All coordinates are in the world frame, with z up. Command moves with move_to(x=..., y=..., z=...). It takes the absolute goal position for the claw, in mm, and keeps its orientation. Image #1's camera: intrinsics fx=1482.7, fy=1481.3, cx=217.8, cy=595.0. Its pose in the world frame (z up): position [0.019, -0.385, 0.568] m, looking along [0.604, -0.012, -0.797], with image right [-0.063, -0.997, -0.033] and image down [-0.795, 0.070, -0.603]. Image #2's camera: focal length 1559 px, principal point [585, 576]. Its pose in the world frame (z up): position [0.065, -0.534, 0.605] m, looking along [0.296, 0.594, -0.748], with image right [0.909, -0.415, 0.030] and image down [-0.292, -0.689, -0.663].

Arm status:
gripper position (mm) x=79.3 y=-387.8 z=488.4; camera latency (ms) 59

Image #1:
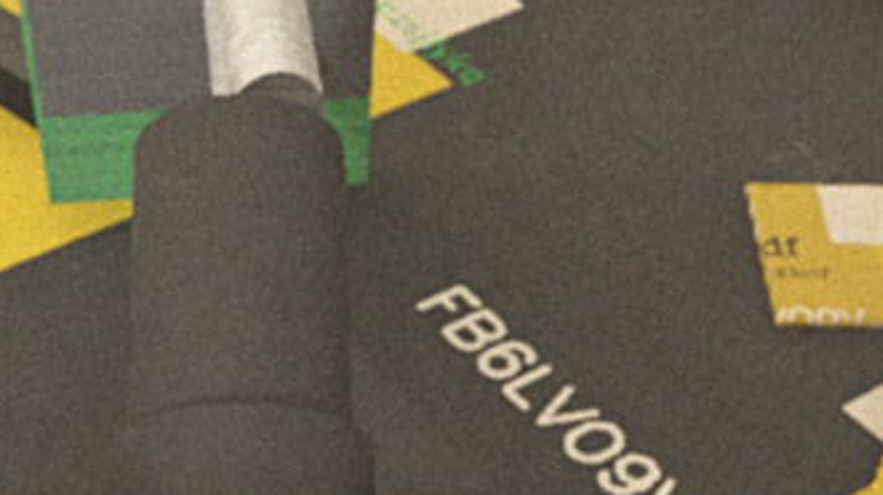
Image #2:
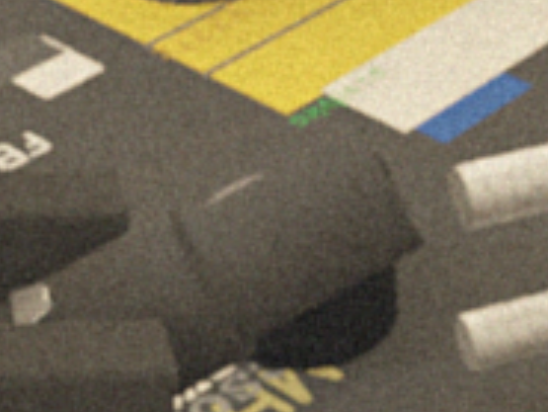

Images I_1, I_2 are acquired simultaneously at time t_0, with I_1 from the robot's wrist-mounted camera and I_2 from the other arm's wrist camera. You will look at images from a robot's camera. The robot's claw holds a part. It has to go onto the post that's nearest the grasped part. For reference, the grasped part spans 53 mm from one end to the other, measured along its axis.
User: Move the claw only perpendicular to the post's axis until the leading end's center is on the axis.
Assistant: move_to(x=79.3, y=-391.2, z=486.8)
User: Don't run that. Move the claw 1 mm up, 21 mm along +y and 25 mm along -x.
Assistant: move_to(x=54.3, y=-366.8, z=489.4)
